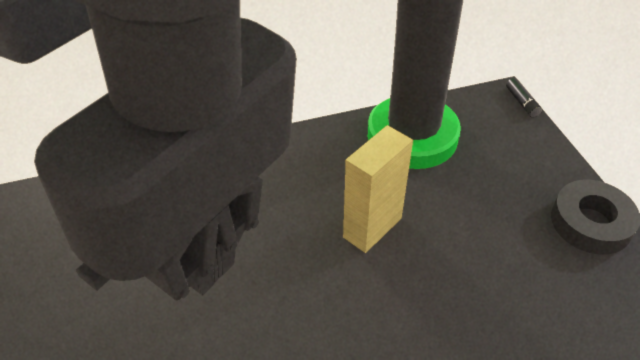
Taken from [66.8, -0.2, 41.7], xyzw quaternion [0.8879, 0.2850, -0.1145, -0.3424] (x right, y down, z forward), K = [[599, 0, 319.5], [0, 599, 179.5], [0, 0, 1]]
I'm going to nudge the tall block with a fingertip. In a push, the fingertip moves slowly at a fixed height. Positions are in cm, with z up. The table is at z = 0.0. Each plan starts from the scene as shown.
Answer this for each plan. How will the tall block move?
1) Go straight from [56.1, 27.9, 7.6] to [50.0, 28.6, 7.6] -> It starts to tip over.
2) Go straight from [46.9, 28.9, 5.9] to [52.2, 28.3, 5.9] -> It starts to tip over.
